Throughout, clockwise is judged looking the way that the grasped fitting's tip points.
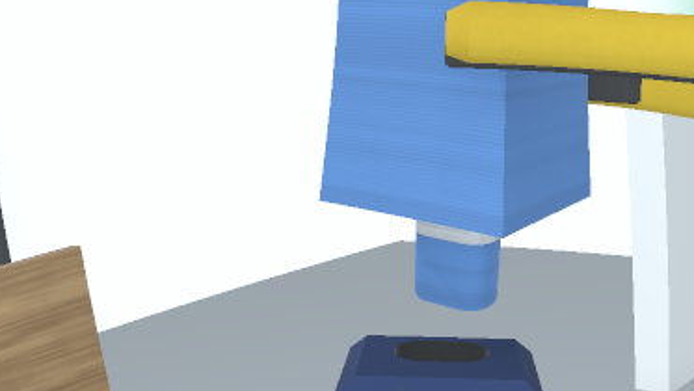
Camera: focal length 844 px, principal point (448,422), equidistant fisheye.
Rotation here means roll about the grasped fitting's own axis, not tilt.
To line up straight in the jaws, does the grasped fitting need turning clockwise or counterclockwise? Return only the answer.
Counterclockwise

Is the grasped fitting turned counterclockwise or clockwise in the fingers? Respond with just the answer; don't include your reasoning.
Clockwise

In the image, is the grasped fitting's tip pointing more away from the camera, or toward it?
Away
